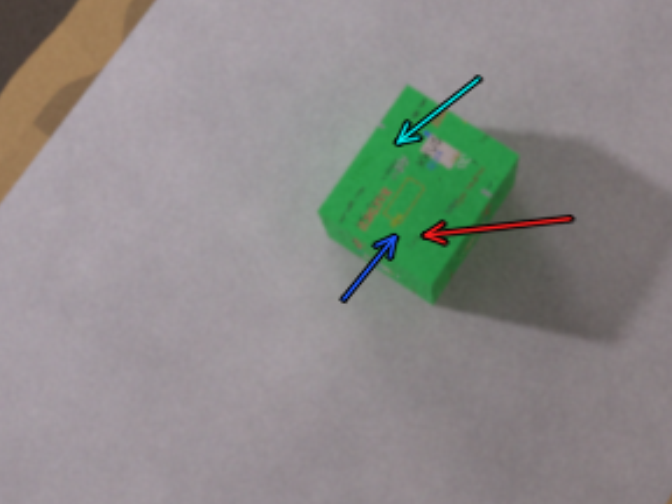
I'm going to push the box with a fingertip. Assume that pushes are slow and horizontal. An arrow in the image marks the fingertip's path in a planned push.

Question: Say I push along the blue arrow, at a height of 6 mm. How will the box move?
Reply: It slides along with almost no turn.
